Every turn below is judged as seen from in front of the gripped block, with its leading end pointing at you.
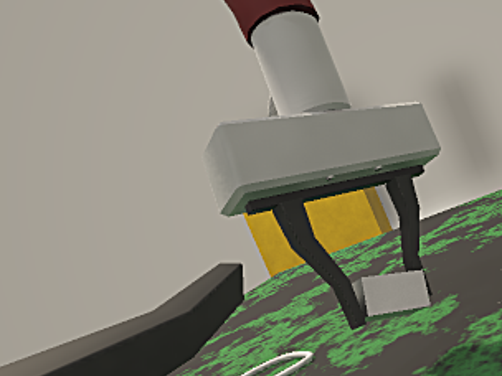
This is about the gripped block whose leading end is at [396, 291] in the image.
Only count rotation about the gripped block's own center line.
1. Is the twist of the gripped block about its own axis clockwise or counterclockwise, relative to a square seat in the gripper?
clockwise
